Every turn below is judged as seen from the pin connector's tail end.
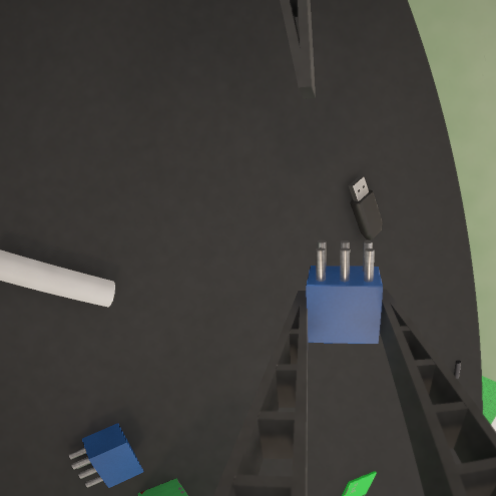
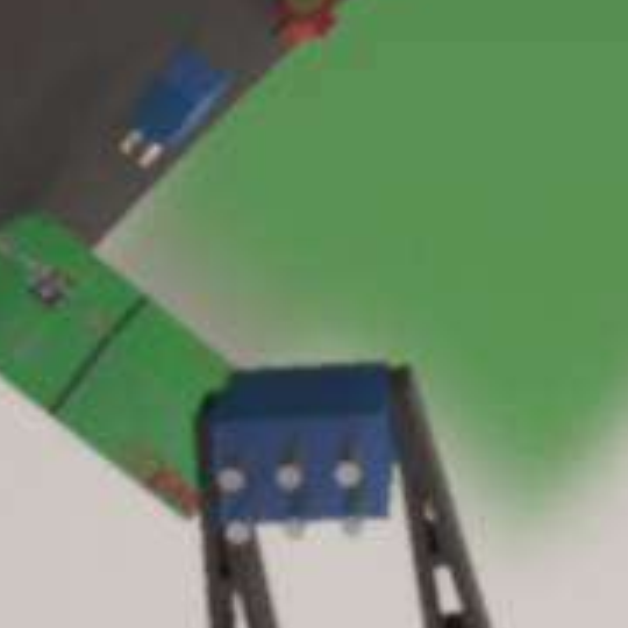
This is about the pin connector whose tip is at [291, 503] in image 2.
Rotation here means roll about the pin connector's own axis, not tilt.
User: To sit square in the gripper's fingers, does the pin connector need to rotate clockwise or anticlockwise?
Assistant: clockwise
